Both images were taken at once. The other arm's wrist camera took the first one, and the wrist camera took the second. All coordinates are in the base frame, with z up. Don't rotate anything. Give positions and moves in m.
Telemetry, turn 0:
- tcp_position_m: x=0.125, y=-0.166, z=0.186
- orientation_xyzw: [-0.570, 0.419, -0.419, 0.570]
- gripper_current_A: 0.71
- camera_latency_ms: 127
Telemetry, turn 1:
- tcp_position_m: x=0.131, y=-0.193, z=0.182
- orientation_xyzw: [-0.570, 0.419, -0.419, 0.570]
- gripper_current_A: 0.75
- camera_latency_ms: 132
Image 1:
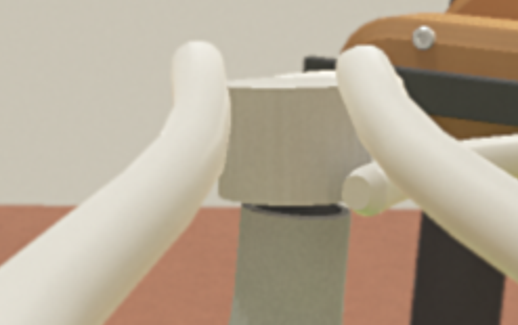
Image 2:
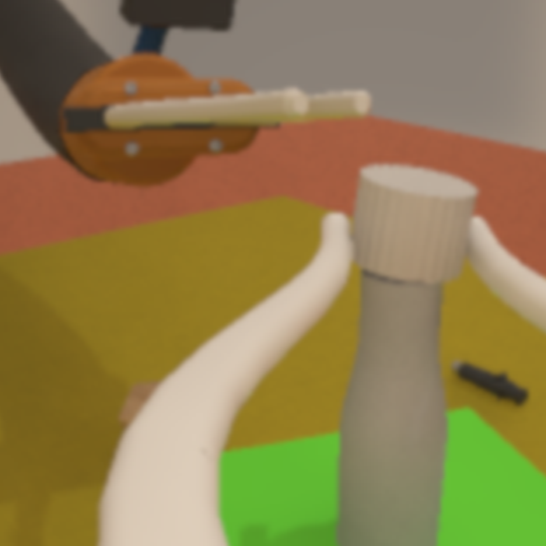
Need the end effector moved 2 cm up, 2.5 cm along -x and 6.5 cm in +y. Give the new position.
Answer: x=0.106, y=-0.128, z=0.202
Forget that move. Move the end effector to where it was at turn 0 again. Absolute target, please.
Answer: x=0.125, y=-0.166, z=0.186
